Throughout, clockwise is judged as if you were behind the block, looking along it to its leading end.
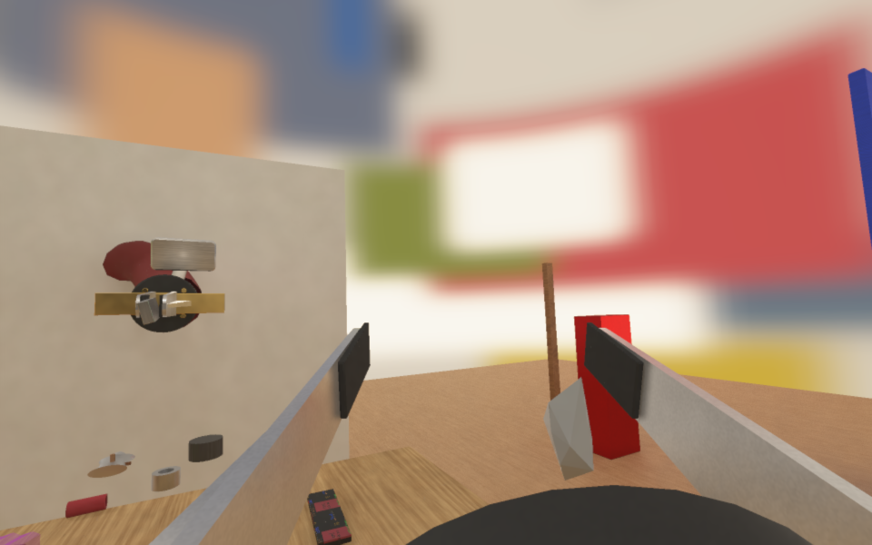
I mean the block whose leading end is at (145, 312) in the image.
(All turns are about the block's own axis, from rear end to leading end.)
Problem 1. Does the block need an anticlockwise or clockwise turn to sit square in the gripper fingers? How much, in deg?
Anticlockwise, 15.8°
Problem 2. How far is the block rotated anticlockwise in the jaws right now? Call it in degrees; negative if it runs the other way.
-15.8
